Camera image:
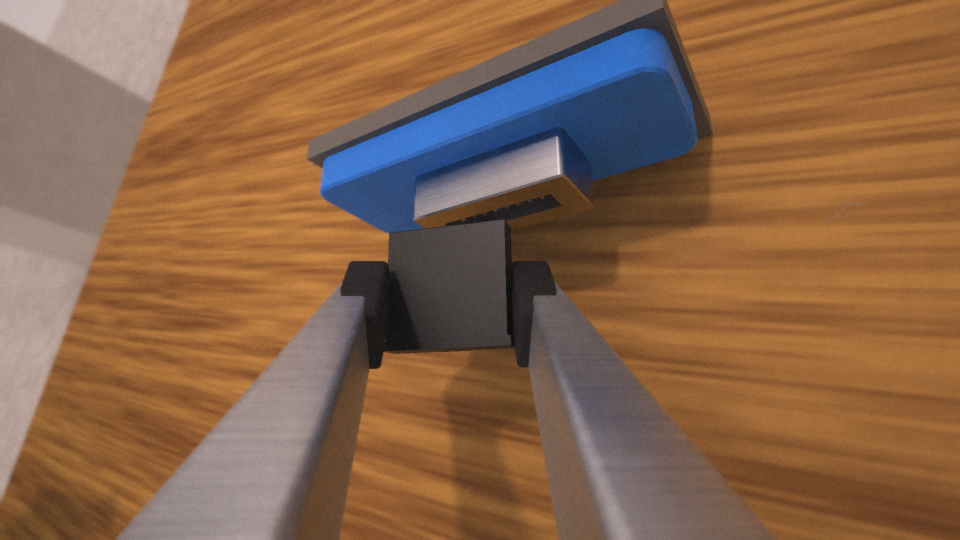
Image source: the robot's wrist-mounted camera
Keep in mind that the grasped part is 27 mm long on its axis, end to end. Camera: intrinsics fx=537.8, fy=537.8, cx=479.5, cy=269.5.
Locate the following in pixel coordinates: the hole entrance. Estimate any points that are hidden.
[501, 215]
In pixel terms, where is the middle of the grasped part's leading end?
[449, 229]
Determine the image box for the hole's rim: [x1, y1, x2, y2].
[444, 193, 562, 233]
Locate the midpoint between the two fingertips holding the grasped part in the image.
[449, 286]
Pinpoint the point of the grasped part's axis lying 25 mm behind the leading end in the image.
[449, 341]
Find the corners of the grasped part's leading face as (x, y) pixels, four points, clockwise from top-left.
[389, 232], [504, 218], [510, 226], [399, 239]
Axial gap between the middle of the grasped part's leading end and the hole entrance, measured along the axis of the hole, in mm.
5 mm
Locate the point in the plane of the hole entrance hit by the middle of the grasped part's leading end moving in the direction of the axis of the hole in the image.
[449, 210]
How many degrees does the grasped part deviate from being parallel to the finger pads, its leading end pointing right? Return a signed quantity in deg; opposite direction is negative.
0
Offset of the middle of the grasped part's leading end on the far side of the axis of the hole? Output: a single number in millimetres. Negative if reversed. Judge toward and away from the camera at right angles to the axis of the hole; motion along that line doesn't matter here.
-2
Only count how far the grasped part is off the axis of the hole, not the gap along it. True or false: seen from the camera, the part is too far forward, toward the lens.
True
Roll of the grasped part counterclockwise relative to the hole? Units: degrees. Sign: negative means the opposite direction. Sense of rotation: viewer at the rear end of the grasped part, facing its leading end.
-14
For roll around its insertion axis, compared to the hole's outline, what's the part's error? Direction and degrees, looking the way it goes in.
Clockwise 14°
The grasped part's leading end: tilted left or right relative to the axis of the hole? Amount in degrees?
Left, 1°
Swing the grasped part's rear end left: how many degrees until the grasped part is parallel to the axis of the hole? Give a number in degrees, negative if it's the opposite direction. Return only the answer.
1
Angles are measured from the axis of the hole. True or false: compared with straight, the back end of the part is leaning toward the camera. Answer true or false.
false
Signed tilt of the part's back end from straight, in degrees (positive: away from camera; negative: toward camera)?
+7°
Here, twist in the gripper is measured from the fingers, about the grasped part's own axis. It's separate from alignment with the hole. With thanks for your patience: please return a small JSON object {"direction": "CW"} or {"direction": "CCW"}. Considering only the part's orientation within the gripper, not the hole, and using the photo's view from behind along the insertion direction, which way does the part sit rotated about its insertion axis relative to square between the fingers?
{"direction": "CCW"}
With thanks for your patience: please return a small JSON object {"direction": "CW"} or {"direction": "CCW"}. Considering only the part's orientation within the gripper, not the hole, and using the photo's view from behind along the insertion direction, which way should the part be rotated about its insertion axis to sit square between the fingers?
{"direction": "CW"}
